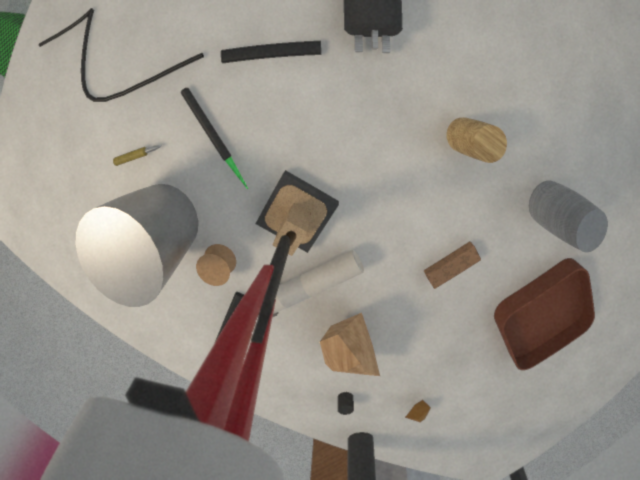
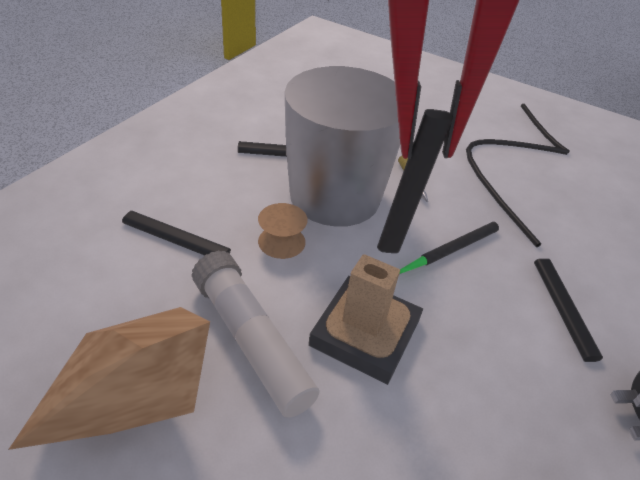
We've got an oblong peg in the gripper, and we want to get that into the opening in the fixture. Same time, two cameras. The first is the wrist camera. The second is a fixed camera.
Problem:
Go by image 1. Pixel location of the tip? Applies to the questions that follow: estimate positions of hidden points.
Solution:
(284, 243)
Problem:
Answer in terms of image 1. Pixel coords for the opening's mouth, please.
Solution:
(289, 238)
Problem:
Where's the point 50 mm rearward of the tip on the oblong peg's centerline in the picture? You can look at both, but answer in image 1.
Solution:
(274, 274)
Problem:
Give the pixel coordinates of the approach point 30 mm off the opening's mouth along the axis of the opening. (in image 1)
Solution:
(283, 256)
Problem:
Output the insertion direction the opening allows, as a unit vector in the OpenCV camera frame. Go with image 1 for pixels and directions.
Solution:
[0.05, -0.41, 0.91]
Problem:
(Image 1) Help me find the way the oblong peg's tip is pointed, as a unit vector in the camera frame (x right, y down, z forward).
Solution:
[0.02, -0.33, 0.94]
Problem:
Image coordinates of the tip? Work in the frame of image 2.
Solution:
(388, 248)
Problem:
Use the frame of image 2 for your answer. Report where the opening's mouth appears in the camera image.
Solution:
(375, 271)
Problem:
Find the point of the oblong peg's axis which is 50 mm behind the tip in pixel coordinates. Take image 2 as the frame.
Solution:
(415, 177)
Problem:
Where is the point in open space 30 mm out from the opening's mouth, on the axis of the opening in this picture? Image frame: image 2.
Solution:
(384, 233)
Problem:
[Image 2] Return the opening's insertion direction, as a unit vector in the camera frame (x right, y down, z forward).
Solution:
[-0.08, 0.71, 0.70]
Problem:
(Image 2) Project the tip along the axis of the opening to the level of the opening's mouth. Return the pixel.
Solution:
(382, 270)
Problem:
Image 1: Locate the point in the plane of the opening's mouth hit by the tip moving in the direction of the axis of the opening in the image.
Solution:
(288, 233)
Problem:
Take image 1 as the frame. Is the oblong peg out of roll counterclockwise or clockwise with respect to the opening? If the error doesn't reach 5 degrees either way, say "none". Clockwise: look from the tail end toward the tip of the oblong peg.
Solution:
Counterclockwise
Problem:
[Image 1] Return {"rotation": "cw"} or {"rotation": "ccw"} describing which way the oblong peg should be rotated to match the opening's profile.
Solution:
{"rotation": "cw"}
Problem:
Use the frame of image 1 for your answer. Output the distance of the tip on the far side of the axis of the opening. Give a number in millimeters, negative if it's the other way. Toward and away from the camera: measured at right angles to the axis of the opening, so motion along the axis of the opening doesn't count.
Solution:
-3.8
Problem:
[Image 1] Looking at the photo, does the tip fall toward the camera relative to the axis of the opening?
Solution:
Yes
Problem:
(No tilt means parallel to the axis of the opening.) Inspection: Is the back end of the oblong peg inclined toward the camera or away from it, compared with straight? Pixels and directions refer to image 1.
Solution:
The back end is inclined 5° toward the camera.
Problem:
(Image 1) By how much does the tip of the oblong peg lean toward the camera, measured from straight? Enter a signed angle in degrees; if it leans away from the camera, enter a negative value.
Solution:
-5°
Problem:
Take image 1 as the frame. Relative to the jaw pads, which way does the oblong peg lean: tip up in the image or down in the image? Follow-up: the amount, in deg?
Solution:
Down, 9 degrees
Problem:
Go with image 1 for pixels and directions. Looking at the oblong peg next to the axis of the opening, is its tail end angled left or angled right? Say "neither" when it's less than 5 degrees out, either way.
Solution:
neither
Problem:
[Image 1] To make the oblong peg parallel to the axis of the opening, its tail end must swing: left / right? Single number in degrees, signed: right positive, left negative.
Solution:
0
